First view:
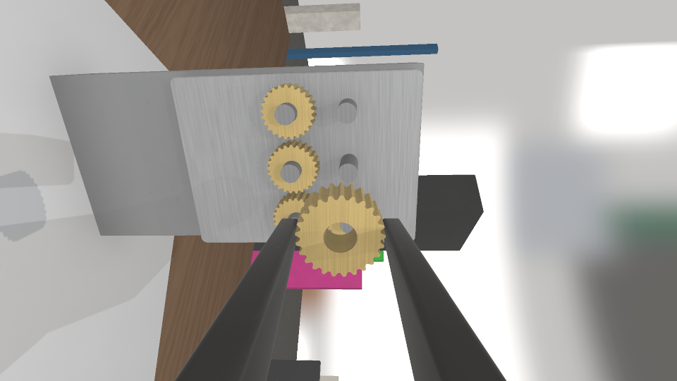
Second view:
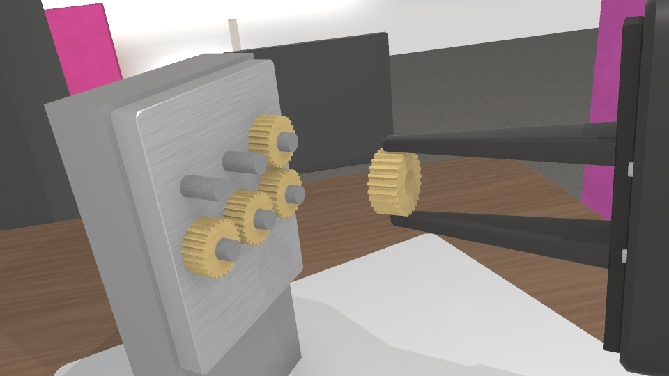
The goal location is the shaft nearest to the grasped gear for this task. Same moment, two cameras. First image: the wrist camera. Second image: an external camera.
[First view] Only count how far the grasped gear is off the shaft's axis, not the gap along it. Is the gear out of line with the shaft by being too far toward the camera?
Yes
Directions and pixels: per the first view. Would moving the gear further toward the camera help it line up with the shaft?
No
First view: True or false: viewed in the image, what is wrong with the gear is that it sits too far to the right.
False
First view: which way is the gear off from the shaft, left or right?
left
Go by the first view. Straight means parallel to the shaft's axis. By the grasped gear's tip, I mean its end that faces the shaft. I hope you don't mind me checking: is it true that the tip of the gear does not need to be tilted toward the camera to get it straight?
No
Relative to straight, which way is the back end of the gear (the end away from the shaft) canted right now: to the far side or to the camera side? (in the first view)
Camera side
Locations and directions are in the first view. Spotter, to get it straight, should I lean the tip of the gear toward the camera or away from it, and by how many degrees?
Toward the camera, 2°
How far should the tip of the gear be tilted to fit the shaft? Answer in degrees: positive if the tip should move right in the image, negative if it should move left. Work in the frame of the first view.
+3°
